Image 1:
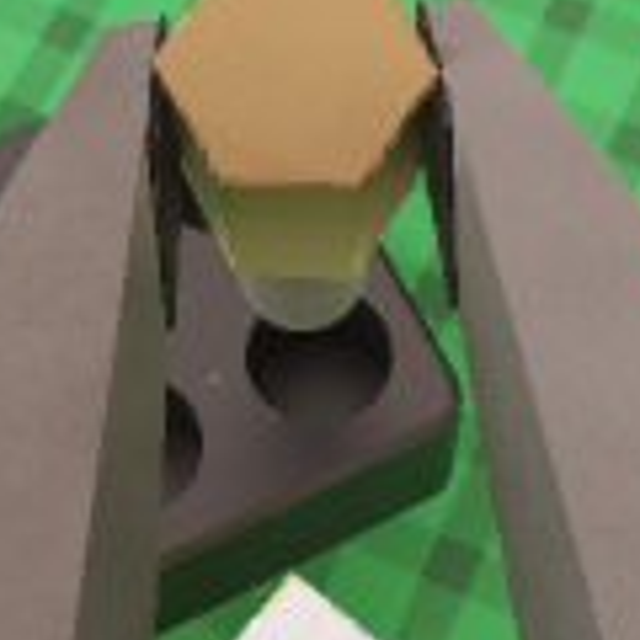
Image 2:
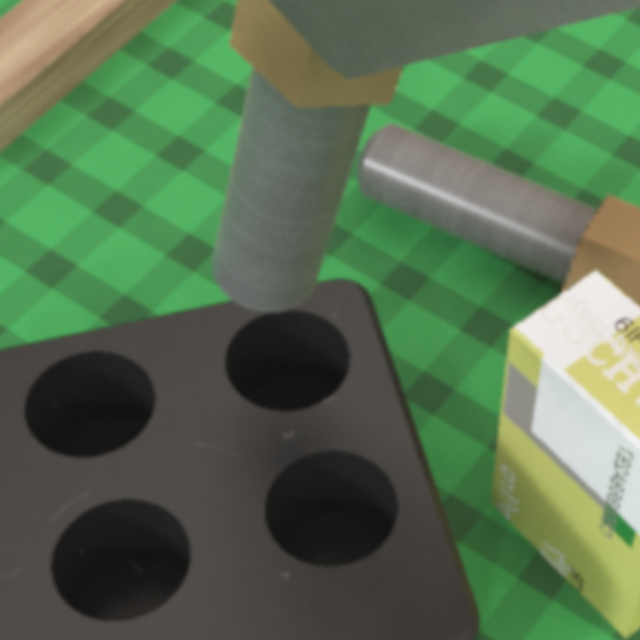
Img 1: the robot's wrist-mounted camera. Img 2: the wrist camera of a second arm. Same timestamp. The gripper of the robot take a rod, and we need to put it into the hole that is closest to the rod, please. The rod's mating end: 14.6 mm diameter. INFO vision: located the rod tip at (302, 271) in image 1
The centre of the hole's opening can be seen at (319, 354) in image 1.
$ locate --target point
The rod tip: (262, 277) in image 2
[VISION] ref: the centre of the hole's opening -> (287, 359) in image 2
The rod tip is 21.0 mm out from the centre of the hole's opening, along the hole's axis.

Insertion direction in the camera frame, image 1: [-0.01, 0.49, 0.87]
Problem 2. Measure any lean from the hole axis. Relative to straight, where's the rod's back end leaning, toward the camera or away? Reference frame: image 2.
It's leaning toward the camera.
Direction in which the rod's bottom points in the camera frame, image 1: [-0.03, 0.28, 0.96]
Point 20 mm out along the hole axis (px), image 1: (315, 291)
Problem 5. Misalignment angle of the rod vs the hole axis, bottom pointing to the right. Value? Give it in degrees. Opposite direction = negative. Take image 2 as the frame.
-13
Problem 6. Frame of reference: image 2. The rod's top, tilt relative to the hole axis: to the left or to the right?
Right
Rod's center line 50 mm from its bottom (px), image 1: (299, 164)
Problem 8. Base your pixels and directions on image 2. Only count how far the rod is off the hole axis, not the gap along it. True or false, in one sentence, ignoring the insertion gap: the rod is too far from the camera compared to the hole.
False, it is not too far from the camera.
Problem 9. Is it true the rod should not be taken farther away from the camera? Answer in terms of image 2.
No
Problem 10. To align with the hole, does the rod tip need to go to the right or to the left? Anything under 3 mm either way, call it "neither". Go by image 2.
neither
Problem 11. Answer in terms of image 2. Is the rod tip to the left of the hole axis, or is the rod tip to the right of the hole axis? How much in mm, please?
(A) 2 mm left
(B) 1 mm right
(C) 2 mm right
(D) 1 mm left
A
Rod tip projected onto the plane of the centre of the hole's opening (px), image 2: (272, 365)
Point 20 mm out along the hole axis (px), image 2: (279, 276)
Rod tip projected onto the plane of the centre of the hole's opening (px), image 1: (307, 339)
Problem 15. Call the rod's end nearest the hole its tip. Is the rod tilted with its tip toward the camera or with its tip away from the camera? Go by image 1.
It's tilted 13° with its tip away from the camera.
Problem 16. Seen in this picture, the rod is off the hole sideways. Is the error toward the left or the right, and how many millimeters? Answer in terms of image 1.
Toward the left, 1 mm
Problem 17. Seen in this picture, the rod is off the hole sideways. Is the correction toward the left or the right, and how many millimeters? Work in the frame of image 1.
Toward the right, 1 mm
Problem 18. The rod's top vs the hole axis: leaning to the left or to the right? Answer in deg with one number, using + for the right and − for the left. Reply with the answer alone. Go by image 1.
1
